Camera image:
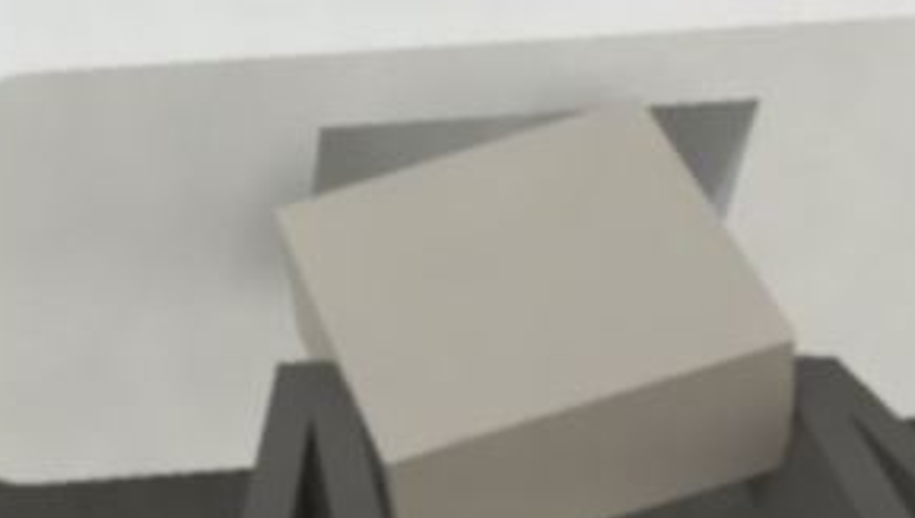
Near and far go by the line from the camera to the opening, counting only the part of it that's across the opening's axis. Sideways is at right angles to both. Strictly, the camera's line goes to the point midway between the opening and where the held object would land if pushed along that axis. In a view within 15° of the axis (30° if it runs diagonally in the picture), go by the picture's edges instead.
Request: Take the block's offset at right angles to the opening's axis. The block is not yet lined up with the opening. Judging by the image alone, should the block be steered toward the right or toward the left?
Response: Toward the right

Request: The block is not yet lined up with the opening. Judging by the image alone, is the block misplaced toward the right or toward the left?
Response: Toward the left

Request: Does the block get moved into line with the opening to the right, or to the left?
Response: right

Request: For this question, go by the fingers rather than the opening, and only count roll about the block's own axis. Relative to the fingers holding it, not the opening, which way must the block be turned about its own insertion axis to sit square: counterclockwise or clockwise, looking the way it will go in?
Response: Clockwise

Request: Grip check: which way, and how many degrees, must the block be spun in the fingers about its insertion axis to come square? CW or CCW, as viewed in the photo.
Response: CW 13°

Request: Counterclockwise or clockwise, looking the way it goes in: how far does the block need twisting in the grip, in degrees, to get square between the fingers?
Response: clockwise, 13 degrees

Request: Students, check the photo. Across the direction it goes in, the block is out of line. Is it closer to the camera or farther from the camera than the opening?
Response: Closer

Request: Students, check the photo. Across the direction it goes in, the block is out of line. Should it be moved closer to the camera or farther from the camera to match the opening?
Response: Farther

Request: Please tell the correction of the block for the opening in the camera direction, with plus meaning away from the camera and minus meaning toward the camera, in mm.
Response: +3 mm

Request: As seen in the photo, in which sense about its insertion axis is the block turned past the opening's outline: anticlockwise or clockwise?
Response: anticlockwise

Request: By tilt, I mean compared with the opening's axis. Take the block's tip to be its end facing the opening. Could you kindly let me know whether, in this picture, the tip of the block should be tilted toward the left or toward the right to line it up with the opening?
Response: The tip should be tilted toward the right.

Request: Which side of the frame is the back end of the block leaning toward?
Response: Right
